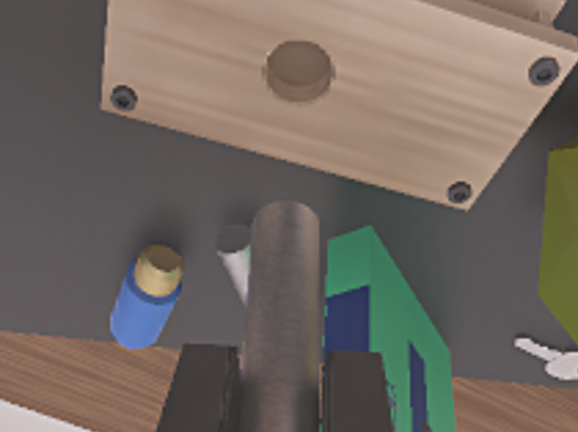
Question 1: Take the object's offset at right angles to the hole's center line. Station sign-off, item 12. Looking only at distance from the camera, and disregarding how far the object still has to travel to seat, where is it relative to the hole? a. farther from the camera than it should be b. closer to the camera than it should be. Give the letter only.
a
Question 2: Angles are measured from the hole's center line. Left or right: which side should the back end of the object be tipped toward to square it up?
Left
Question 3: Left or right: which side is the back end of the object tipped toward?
Right
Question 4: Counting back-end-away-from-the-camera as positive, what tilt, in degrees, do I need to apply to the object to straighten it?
2 degrees
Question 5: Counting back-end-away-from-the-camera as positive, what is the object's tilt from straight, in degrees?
-2 degrees
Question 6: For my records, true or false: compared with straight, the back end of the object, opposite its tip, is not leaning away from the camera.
True
